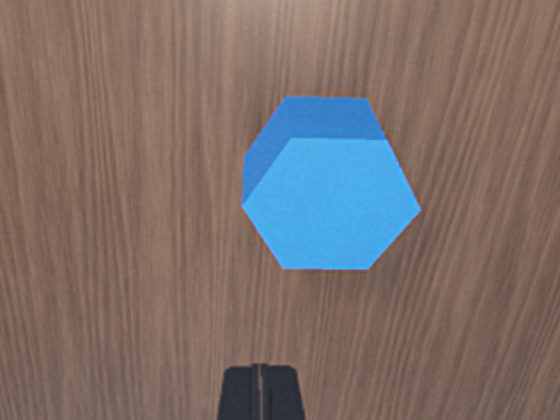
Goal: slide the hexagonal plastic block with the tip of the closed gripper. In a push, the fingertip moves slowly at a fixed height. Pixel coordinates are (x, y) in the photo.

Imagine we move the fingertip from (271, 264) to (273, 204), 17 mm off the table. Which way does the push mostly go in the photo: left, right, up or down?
up

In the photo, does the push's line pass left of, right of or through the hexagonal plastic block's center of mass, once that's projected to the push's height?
Left of it

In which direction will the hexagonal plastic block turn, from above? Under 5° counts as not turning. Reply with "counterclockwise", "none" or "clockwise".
clockwise
